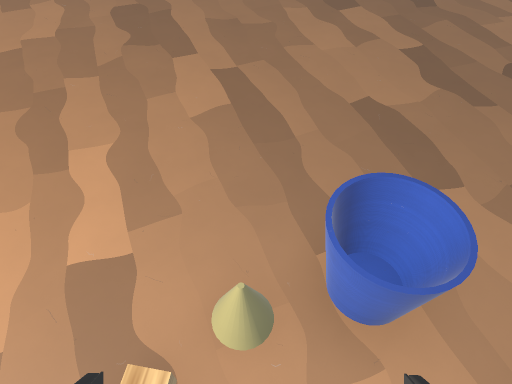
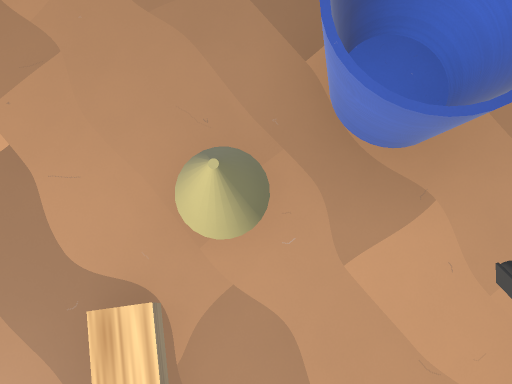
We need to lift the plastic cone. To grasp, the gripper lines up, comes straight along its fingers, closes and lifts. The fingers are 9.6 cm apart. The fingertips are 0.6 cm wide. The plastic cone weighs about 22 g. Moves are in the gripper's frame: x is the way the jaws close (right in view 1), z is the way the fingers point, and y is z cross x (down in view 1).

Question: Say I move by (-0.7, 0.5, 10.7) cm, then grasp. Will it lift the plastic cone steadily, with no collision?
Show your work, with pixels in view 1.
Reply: Open fingertips: (165, 297) and (319, 298)
Their height above the table: 2.5 cm
Way in: clear.
The fingers overlap it by 1.7 cm from their tips.
Width at the pads: 2.3 cm
Once gripped, the pads press on it about 20° from head-on.
Weight: about 22 g
Center of mass: (242, 309)
The pads can hold that.
Answer: Yes

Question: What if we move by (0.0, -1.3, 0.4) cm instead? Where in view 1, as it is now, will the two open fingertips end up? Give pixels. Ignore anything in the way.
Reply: (109, 335) and (399, 337)

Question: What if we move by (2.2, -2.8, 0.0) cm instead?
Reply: (172, 291) and (471, 293)
